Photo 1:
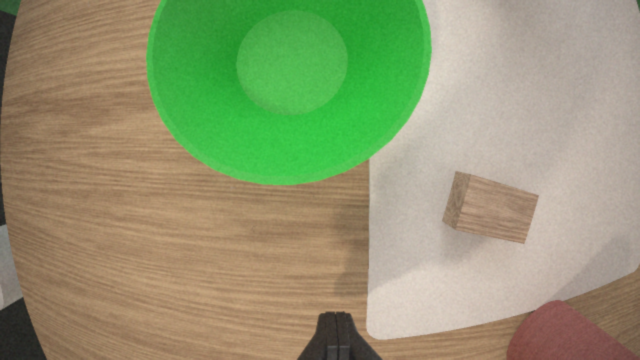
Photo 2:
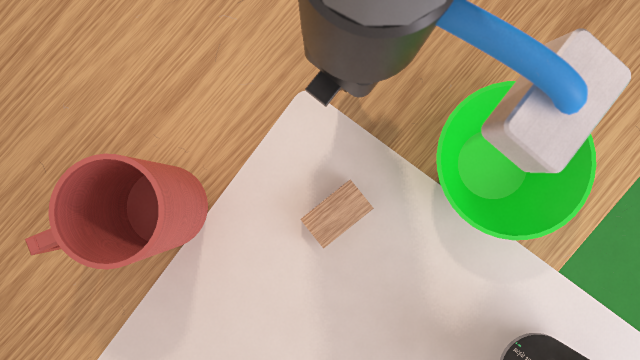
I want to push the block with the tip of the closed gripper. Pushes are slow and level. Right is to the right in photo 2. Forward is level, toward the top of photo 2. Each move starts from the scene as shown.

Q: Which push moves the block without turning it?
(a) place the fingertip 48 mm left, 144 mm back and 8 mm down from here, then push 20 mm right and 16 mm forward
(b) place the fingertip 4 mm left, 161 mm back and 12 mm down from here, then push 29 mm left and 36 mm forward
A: (a)

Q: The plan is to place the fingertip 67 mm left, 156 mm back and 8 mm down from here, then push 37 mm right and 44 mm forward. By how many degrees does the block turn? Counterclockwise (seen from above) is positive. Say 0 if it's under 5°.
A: -24

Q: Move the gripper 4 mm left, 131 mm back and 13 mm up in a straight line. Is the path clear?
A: Yes

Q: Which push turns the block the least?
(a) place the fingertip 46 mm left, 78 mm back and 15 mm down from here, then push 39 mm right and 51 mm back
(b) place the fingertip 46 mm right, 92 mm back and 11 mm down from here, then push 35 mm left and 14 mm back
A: (b)

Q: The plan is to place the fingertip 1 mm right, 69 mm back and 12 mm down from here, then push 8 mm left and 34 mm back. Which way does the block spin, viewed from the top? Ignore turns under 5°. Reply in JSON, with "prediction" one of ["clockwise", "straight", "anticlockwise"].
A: {"prediction": "clockwise"}

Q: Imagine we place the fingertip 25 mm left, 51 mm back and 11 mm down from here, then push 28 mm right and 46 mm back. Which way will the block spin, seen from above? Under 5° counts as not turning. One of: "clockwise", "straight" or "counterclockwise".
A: clockwise
